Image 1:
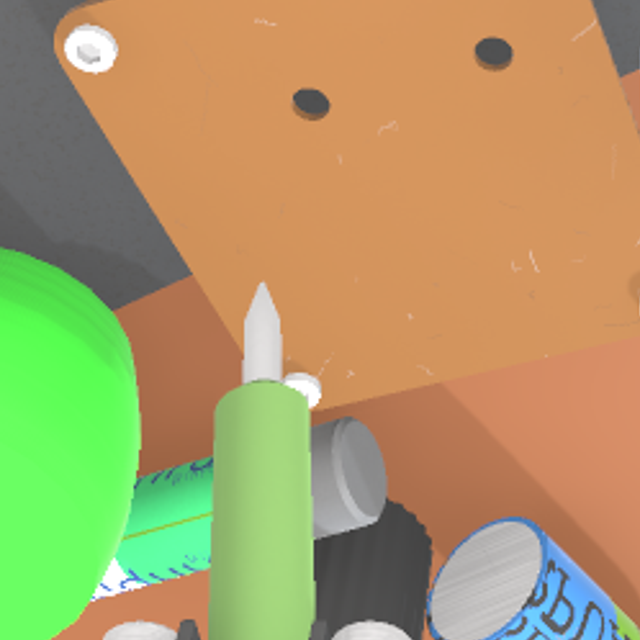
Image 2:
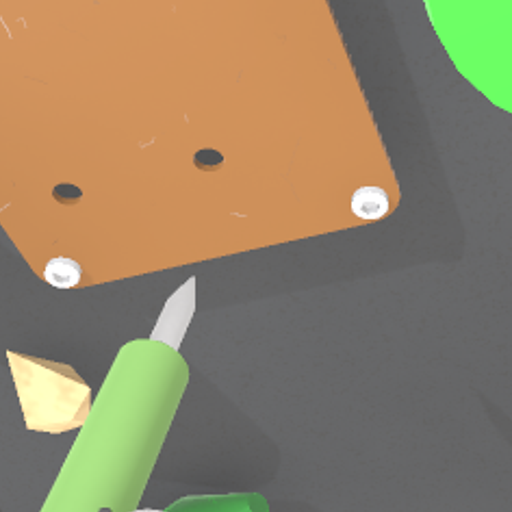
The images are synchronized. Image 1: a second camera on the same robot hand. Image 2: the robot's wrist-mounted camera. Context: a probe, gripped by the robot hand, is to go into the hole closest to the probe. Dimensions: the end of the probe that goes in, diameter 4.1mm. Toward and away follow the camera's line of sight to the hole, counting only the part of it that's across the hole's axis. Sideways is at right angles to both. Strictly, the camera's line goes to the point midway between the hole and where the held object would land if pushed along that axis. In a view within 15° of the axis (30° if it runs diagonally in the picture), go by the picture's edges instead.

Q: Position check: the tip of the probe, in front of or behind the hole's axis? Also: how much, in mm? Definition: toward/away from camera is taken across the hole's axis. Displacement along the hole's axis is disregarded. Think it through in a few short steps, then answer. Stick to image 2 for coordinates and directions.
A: Image 2: leading end at [193, 277], hole at [208, 160]
Image 1: leading end at [262, 283], hole at [310, 104]
Let g be the gap along the axis, d the offset away from image 2's camera, and s the offset to the right in image 2
s ≈ 0.0 mm
In image 2 it looks 17.2 mm out along the axis: 0.67 g + 0.74 d = 17.2
In image 1 it looks 21.9 mm out along the axis: 0.58 g - 0.8 d + 0.16 s = 21.9
Solving: g = 31.0 mm, d = -4.9 mm
So: in front, 4.9 mm
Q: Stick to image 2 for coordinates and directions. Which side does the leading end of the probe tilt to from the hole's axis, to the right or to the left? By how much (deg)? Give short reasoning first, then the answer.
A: Leading end at [193, 277]
30 mm back along its center line: [123, 433]
If it were straight, that would be at [169, 457]
The difference has a component of 48.3 px to the left
At about 8.11 px/mm, that's 48.3 / 8.11 = 6.0 mm
Its tail end leans asin(6.0 / 30) = 12° that way, so its leading end points to the right
So: right, 12°
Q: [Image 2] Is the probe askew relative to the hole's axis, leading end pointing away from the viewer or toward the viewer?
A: away
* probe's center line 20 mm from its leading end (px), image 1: [262, 422]
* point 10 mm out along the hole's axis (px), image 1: [296, 147]
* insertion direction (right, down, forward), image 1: [0.00, -0.56, 0.83]
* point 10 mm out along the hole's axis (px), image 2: [203, 201]
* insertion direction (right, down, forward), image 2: [0.00, -0.62, 0.79]
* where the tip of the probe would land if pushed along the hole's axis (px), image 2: [211, 138]
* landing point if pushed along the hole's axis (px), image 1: [308, 134]
